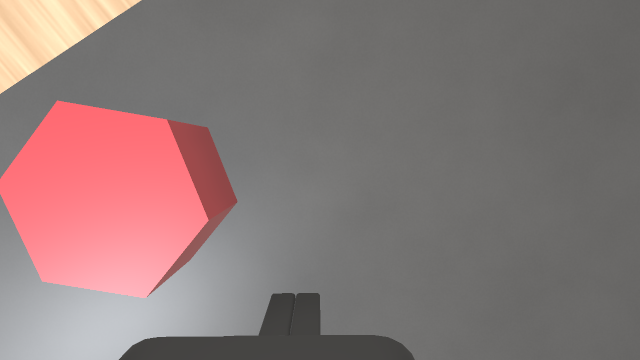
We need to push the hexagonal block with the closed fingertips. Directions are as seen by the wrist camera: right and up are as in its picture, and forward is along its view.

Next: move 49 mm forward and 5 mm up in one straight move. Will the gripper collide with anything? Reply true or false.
true

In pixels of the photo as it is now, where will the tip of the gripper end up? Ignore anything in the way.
(302, 264)

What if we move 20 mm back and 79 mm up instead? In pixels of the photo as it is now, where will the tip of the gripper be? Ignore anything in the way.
(291, 98)

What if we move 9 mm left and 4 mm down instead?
(273, 321)
